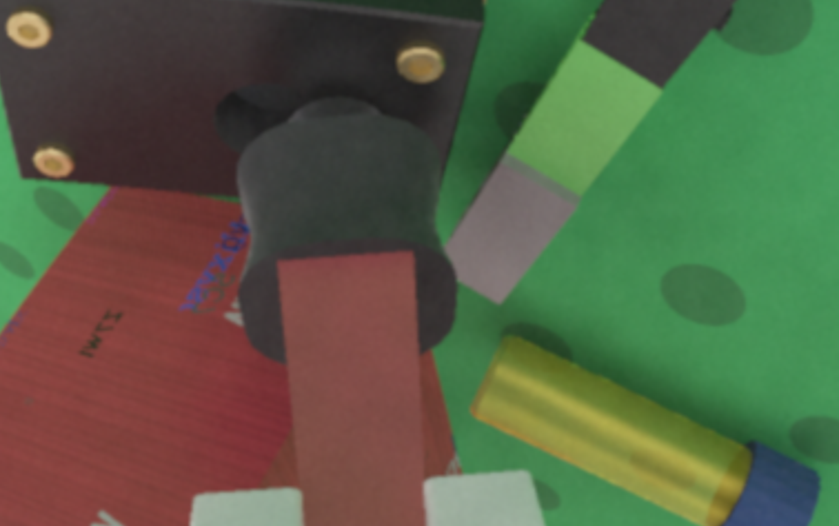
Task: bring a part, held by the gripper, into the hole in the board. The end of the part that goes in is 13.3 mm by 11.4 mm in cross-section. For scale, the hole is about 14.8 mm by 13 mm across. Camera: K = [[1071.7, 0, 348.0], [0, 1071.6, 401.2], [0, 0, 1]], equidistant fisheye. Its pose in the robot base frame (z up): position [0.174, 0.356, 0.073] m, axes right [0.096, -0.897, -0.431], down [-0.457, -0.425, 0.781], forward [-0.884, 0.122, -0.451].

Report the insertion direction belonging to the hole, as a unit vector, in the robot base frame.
[0.00, 0.37, -0.93]
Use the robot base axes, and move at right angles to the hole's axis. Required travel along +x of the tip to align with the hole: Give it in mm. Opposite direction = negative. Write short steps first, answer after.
Move right ≈ -7.1 mm, along [-0.02, -0.93, -0.37]
Move farther from the camera ≈ 1.4 mm, along [-1.00, 0.02, 0.01]
x: -7.1 × -0.02 + 1.4 × -1.0 = -1.3 mm
Final answer: -1.3
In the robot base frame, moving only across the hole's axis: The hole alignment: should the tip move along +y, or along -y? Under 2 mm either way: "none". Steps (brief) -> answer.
Move right ≈ -7.1 mm, along [-0.02, -0.93, -0.37]
Move farther from the camera ≈ 1.4 mm, along [-1.00, 0.02, 0.01]
y: -7.1 × -0.93 + 1.4 × 0.02 = 6.6 mm
Final answer: +y
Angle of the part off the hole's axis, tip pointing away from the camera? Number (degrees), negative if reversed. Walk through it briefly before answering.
If it were straight, the part would be seen about 48° from end-on
It's seen about 47° from end-on
Its back end leans 48 - 47 = 1° closer to the camera, so its tip points farther from the camera
Final answer: 1
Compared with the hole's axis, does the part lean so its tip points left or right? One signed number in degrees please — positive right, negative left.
-7
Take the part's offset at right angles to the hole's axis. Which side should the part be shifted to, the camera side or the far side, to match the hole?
The far side, 1.4 mm.
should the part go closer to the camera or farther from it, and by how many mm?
farther from the camera, 1.4 mm
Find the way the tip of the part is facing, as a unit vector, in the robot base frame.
[-0.03, 0.48, -0.87]
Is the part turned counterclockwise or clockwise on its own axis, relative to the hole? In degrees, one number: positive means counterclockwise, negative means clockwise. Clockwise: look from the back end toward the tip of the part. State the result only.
8
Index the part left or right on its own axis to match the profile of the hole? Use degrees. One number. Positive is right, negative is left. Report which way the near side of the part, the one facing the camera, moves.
8
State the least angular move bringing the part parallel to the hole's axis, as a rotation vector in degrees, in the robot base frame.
[-7, -2, -1]
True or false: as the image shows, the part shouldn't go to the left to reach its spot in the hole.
False
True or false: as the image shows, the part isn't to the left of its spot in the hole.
True
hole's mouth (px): (271, 124)
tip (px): (335, 132)
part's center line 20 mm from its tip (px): (347, 281)
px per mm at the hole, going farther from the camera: 6.0
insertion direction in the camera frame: [0.07, -0.88, 0.46]
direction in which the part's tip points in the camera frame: [-0.06, -0.87, 0.48]
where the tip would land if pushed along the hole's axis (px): (336, 123)
